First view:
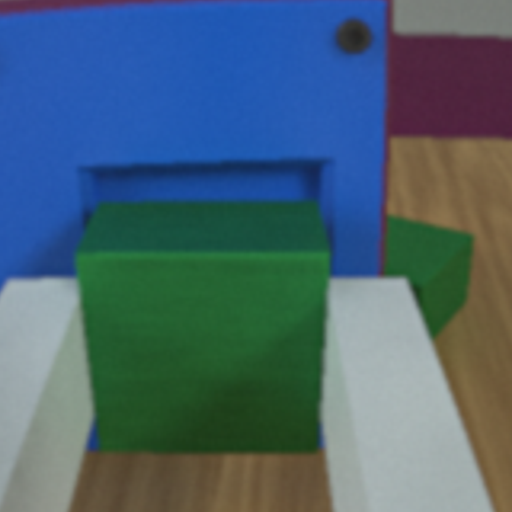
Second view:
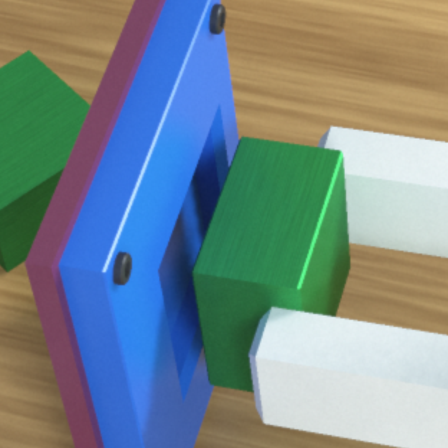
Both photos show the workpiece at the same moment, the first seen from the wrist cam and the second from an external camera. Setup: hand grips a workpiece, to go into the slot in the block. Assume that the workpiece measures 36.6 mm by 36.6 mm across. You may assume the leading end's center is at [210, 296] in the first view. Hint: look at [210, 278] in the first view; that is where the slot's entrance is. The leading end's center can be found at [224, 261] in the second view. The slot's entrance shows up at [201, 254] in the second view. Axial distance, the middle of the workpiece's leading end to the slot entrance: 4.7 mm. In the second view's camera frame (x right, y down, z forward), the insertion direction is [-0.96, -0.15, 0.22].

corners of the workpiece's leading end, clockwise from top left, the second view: [239, 139], [253, 251], [208, 381], [191, 271]

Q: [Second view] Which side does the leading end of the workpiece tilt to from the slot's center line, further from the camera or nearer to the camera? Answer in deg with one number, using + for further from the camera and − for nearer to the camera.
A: 0
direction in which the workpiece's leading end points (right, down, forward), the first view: [0.03, -0.44, 0.90]
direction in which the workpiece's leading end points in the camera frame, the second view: [-0.96, -0.15, 0.22]

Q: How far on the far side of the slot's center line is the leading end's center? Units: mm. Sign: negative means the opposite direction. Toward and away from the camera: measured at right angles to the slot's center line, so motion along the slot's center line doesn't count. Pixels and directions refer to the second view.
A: 1.0

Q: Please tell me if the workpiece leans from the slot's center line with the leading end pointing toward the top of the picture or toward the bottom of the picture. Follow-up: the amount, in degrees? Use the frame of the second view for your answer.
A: 0 degrees
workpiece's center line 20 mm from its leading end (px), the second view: [318, 276]
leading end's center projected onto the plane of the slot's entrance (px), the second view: [202, 257]

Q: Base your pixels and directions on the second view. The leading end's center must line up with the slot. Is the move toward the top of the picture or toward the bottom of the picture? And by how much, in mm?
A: up, 0.7 mm
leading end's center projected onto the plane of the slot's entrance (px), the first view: [211, 283]
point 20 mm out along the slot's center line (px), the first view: [205, 335]
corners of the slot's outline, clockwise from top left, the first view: [89, 176], [323, 169], [319, 368], [112, 372]
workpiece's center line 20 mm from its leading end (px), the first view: [205, 357]
